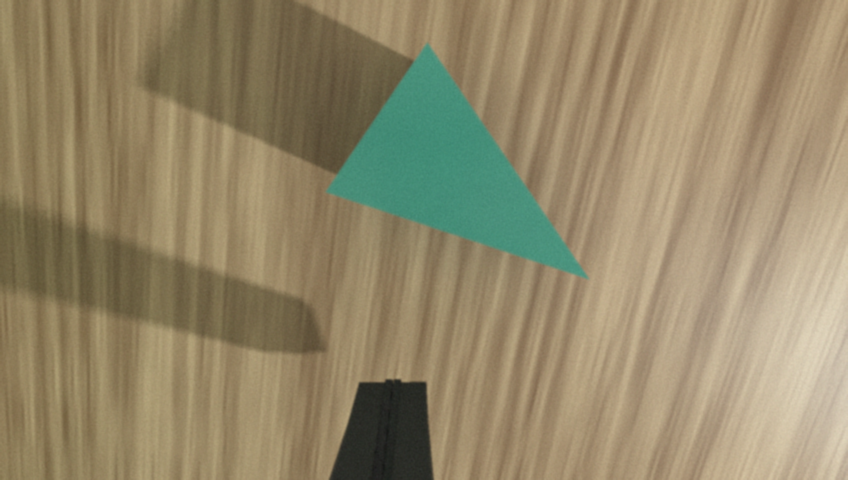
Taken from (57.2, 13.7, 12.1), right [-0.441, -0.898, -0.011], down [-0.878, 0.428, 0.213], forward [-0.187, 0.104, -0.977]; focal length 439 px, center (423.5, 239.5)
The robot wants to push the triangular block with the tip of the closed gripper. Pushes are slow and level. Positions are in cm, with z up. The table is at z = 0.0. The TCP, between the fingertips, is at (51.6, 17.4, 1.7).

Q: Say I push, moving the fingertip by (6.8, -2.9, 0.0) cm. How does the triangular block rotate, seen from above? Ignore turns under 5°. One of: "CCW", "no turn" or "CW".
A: CW

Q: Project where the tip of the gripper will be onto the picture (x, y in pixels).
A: (374, 109)

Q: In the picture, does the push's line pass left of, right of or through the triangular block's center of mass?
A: Left of it

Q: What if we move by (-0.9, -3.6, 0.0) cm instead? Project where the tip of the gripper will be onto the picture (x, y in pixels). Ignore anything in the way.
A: (533, 373)

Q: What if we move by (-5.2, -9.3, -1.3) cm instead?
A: (760, 393)
